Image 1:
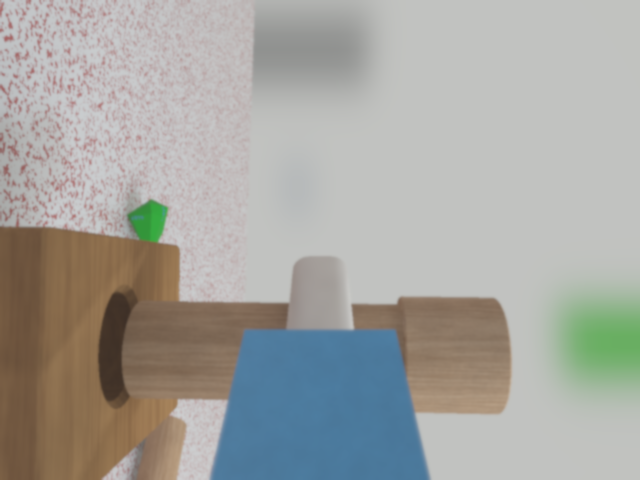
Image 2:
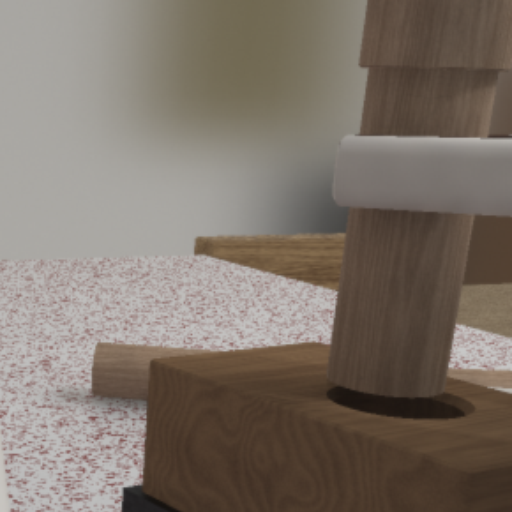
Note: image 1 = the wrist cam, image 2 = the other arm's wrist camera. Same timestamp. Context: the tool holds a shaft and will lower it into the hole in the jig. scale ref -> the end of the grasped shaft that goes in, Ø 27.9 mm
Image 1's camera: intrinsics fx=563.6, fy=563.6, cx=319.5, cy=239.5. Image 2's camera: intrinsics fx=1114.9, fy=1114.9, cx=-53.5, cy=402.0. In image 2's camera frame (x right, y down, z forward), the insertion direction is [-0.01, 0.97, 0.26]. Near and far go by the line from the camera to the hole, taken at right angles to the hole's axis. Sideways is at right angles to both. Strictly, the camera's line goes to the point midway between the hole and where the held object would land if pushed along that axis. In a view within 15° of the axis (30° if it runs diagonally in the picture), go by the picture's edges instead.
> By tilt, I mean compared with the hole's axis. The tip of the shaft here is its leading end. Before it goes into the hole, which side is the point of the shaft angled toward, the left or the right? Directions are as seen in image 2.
It's angled toward the left.
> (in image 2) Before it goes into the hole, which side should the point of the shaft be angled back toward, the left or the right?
It should be angled back toward the right.
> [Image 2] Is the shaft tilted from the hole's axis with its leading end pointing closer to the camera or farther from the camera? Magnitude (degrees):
farther, 1°
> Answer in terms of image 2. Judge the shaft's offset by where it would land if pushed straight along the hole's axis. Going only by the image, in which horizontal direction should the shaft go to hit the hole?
Rightward
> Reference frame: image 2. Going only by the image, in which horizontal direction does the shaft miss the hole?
Leftward
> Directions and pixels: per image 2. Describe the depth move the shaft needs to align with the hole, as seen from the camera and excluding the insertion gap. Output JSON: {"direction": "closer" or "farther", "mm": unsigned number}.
{"direction": "closer", "mm": 5.9}
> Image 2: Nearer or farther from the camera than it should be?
farther
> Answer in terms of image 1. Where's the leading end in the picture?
[140, 348]
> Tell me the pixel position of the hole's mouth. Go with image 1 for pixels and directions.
[122, 345]
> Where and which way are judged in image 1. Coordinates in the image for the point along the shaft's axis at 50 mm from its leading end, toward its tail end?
[311, 351]
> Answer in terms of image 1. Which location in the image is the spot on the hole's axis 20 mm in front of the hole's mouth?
[193, 345]
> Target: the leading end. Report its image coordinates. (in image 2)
[384, 381]
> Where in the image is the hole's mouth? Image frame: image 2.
[399, 400]
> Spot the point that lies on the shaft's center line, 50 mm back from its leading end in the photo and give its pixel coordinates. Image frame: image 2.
[415, 179]
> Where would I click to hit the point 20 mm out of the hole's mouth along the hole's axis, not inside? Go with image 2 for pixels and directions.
[409, 320]
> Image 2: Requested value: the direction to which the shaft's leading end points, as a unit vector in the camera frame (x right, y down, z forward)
[-0.04, 0.96, 0.29]
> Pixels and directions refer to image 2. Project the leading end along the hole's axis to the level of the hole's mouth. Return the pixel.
[383, 393]
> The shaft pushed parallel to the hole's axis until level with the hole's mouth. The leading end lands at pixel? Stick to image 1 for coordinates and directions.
[130, 348]
